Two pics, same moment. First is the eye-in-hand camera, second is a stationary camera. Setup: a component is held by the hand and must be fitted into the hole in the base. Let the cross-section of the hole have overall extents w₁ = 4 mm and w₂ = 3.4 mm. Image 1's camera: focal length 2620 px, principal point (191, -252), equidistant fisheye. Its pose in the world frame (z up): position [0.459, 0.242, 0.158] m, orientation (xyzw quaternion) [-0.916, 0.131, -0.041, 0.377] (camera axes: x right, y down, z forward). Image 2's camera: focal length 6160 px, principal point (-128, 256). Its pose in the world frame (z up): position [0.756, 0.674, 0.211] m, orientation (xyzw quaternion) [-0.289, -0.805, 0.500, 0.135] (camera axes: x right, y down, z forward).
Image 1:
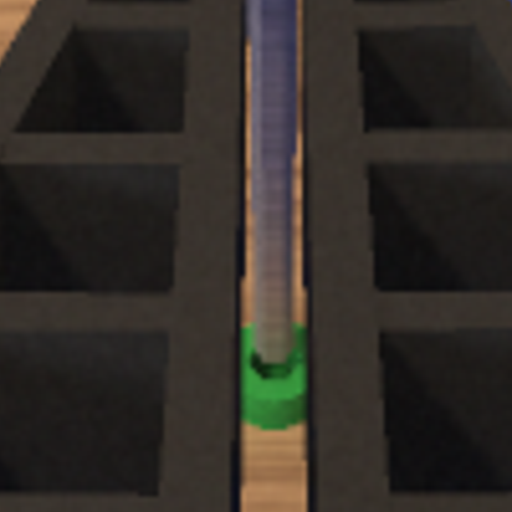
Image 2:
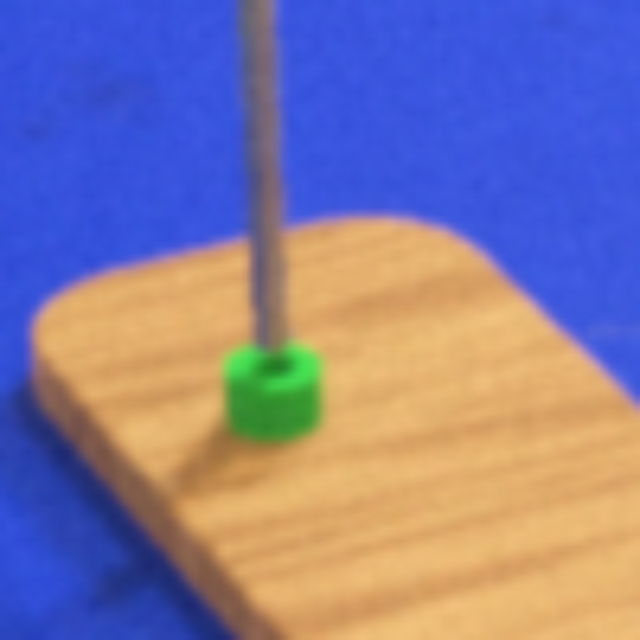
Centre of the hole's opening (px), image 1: (274, 359)
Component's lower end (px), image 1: (273, 349)
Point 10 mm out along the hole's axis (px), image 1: (274, 291)
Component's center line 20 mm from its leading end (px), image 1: (273, 206)
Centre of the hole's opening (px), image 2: (272, 365)
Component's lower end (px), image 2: (271, 346)
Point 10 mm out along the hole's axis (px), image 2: (267, 251)
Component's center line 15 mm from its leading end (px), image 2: (263, 174)
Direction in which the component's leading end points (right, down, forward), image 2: [0.07, 0.88, 0.46]
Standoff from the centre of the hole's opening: 2 mm
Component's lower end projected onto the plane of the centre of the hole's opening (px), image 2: (272, 364)
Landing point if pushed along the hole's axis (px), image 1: (273, 360)

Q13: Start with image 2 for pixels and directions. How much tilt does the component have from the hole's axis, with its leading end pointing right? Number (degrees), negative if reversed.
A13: 0

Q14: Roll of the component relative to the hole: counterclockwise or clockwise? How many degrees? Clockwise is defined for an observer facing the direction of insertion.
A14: Hard to tell from this view: somewhere between 15° clockwise and 20° counterclockwise. A closer look or another angle would help.

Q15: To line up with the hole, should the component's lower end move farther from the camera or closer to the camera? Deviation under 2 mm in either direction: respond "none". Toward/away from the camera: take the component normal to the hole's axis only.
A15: none

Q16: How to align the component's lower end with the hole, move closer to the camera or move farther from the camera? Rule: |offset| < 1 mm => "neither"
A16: neither
